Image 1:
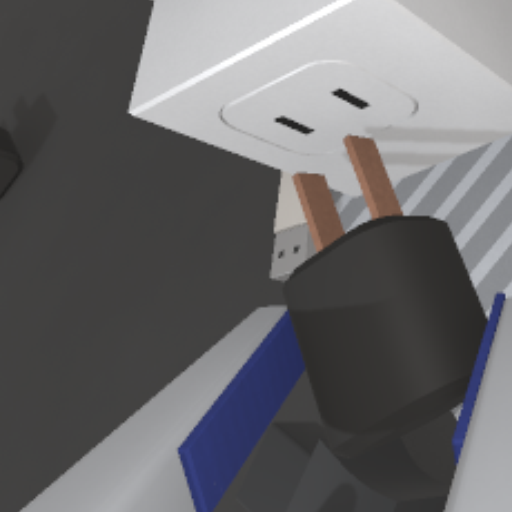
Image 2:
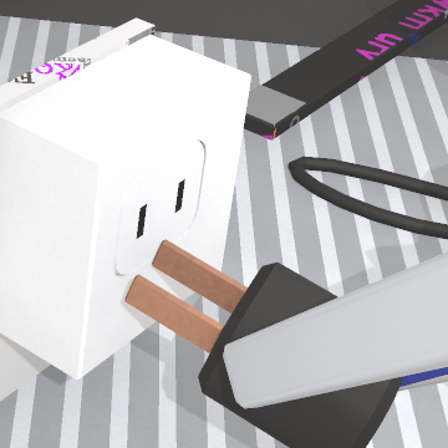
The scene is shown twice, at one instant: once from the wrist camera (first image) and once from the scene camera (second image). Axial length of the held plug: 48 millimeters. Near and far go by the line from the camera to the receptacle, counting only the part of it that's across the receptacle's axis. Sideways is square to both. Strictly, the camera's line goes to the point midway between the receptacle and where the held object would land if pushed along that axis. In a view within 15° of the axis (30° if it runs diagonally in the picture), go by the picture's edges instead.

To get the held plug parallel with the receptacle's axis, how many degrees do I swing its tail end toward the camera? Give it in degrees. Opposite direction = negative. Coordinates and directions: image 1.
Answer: 0.6
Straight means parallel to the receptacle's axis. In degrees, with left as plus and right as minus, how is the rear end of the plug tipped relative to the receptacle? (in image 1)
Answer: -19.1°
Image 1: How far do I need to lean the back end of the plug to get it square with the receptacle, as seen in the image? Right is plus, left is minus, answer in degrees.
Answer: -19.1°
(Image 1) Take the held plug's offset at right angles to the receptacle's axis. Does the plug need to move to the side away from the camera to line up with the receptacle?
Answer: No
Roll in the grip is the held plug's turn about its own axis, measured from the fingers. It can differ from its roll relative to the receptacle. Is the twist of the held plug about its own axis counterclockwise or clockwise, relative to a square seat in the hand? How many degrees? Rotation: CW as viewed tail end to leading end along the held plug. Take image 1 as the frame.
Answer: counterclockwise, 21.8°
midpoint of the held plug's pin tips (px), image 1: [332, 156]
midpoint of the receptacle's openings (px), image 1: [322, 112]
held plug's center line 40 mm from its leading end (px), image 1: [409, 369]
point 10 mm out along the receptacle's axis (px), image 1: [319, 165]
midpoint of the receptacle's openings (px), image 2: [161, 208]
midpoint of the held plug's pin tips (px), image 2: [144, 269]
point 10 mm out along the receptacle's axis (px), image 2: [205, 230]
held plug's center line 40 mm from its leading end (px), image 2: [340, 387]
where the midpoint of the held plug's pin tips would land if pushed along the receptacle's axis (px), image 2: [134, 263]
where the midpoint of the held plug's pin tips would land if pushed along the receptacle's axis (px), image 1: [333, 145]
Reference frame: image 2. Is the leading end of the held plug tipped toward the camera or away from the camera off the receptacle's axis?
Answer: toward
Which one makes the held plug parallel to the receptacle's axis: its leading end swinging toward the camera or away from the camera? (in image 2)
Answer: away
